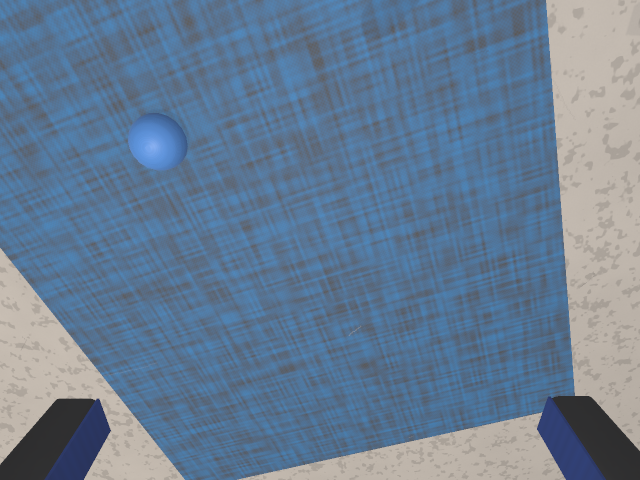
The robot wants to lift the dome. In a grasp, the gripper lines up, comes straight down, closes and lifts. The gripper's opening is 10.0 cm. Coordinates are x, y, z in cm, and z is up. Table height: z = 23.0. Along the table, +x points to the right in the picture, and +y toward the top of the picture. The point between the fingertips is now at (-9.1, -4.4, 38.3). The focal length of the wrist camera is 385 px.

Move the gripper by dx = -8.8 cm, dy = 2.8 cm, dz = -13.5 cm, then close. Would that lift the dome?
No

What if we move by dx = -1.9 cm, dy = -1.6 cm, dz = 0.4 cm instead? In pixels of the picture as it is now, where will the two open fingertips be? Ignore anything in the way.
(32, 474) and (451, 472)

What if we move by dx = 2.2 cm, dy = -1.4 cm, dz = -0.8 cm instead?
(216, 424) and (596, 423)

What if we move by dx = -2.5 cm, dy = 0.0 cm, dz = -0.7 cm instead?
(17, 390) and (423, 388)

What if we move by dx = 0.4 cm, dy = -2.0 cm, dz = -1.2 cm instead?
(157, 428) and (515, 427)
